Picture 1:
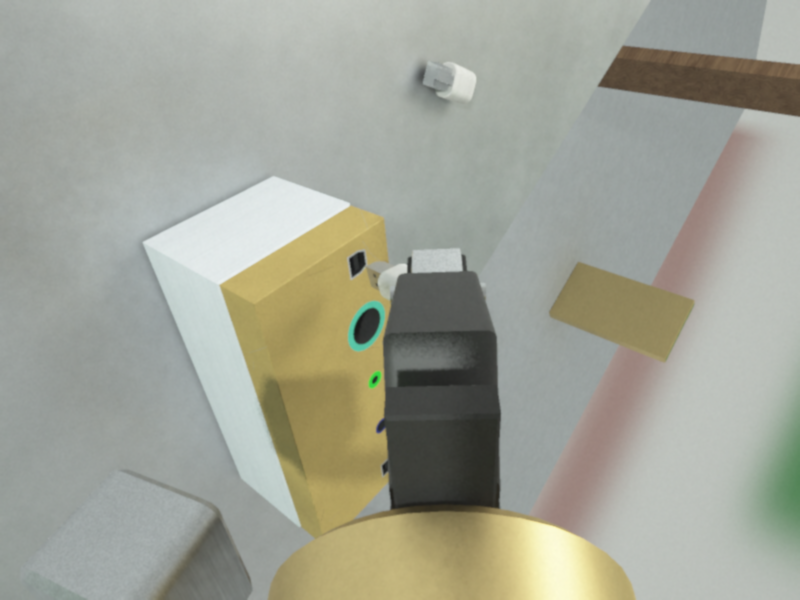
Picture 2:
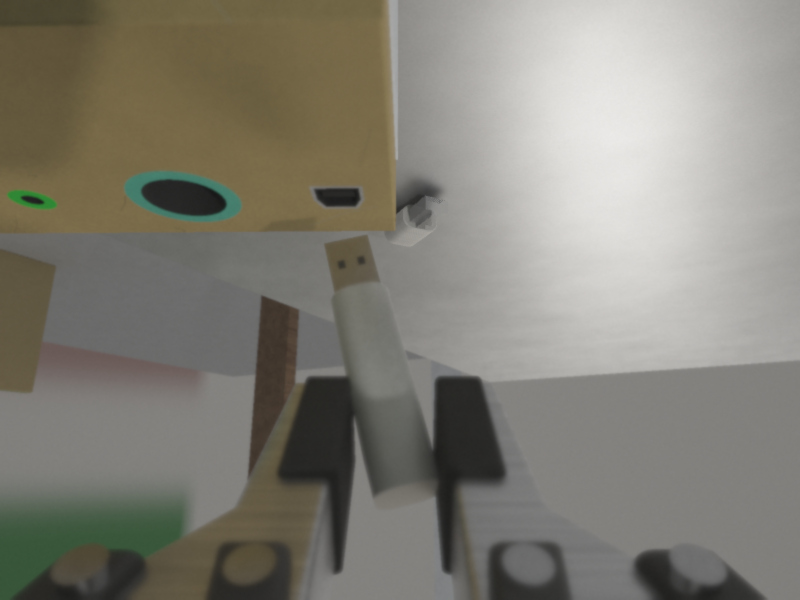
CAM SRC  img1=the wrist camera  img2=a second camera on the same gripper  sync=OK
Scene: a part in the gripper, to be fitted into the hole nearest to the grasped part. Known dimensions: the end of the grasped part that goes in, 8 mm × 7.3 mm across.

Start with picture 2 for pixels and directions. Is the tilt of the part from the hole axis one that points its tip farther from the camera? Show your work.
If it were straight, the part would be seen about 68° from end-on
It's seen about 51° from end-on
Its rear end leans 68 - 51 = 17° closer to the camera, so its tip points farther from the camera
So: yes
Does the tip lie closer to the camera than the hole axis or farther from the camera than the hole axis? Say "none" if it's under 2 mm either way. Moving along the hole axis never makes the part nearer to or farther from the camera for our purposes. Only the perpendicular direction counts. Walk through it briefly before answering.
Picture 2: tip at (347, 250), hole at (338, 197)
Picture 1: tip at (376, 272), hole at (357, 263)
Let g be the gap along the axis, d the offset away from picture 2's camera, and s the offset to the right in picture 2
s ≈ 2.1 mm
In picture 2 it looks 9.6 mm out along the axis: 0.89 g + 0.45 d = 9.6
In picture 1 it looks 0.3 mm across the axis (down is positive): -0.61 d - 0.79 s = 0.3
Solving: g = 12.4 mm, d = -3.2 mm
So: closer
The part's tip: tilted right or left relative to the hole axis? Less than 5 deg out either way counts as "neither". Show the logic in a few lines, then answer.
Tip at (347, 250)
30 mm back along its center line: (383, 395)
If it were straight, that would be at (343, 413)
The difference has a component of 37.1 px right
At about 6.07 px/mm, that's 37.1 / 6.07 = 6.1 mm
Its rear end leans asin(6.1 / 30) = 12° that way, so its tip points left
So: left
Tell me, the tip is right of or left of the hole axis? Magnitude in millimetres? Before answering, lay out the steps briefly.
Tip at (347, 250), hole at (338, 197)
Gap along the axis ≈ 12.5 mm
Pushed straight in, it lands at (349, 190)
Its miss has a component of 10.8 px right
Scale that way ≈ 5.13 px/mm
Offset = 10.8 / 5.13 = 2.1 mm
So: 2.1 mm right
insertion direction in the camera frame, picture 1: [-0.77, -0.35, 0.54]
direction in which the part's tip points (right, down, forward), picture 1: [-0.52, -0.27, 0.81]
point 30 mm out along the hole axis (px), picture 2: (333, 345)
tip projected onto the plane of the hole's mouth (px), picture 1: (351, 261)
